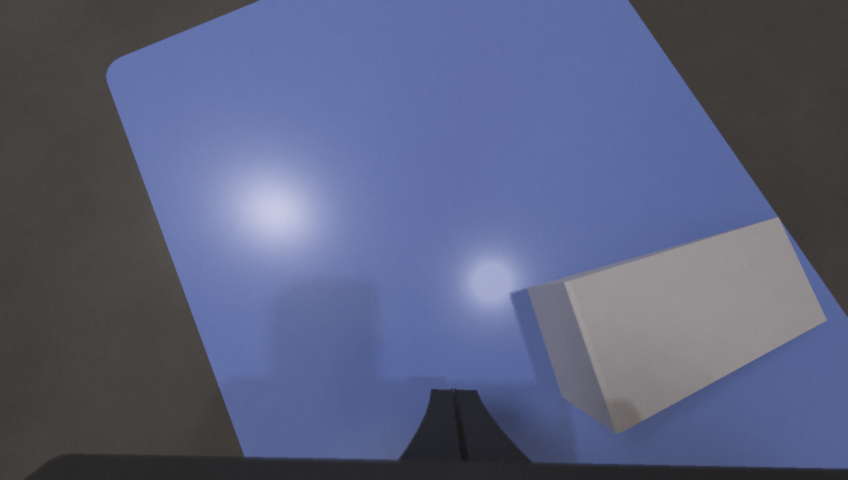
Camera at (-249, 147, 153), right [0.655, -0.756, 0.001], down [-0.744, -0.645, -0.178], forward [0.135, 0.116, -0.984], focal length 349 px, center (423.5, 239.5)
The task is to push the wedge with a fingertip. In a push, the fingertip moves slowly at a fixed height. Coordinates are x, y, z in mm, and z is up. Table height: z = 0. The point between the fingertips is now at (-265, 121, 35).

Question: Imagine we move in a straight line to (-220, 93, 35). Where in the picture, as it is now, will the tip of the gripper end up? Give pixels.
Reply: (607, 346)

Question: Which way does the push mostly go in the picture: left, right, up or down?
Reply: right

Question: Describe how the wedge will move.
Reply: It slides along with almost no turn.

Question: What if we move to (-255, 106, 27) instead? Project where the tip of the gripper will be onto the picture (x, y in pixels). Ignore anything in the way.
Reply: (506, 396)

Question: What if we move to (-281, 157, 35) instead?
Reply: (338, 357)

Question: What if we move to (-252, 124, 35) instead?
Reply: (473, 356)

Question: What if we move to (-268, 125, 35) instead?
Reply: (436, 393)

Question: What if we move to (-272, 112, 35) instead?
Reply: (460, 433)
